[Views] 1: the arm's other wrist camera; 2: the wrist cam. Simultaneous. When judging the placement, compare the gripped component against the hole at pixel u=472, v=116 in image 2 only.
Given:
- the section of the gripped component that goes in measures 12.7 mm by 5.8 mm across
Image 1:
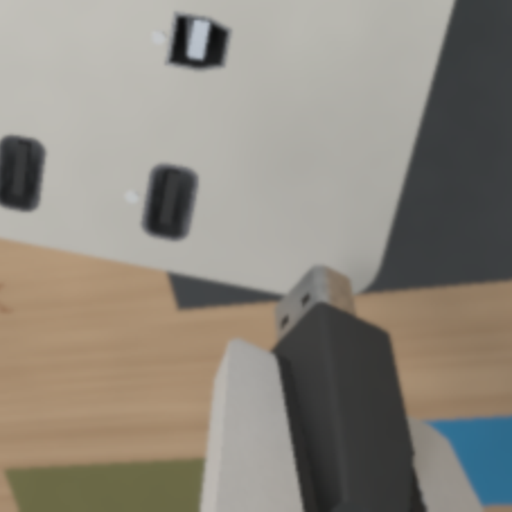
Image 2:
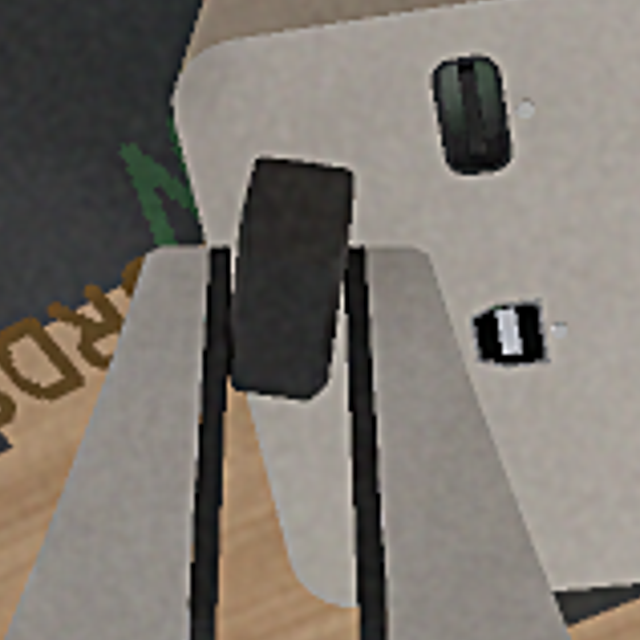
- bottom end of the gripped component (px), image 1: [311, 294]
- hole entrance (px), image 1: [169, 202]
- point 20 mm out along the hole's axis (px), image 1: [170, 339]
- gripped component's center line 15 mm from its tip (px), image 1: [328, 430]
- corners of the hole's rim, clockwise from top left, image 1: [155, 165], [196, 172], [183, 239], [144, 231]
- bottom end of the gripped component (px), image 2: [299, 215]
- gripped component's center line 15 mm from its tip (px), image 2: [288, 280]
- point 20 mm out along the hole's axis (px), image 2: [479, 210]
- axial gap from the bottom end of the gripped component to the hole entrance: 12 mm
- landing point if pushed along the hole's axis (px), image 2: [307, 159]
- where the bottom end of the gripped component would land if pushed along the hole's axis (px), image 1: [296, 214]

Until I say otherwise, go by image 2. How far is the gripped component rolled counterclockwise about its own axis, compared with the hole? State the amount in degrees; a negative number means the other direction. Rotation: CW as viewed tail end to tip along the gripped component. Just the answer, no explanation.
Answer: -18

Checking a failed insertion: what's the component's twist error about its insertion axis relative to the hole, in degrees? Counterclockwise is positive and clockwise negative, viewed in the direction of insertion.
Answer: -18°

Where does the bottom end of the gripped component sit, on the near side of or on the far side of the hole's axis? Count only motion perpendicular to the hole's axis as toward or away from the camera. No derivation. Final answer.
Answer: far side

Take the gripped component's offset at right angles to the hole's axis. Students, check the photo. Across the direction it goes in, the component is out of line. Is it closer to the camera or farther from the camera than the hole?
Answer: Farther

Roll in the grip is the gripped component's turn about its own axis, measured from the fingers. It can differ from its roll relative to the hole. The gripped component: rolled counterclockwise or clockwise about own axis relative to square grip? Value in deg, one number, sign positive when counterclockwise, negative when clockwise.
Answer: -7

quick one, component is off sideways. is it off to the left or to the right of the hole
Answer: to the left

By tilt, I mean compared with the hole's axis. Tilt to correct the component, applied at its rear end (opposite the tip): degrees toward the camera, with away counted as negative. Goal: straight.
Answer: -6°

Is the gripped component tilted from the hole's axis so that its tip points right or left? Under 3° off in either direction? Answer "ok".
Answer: ok
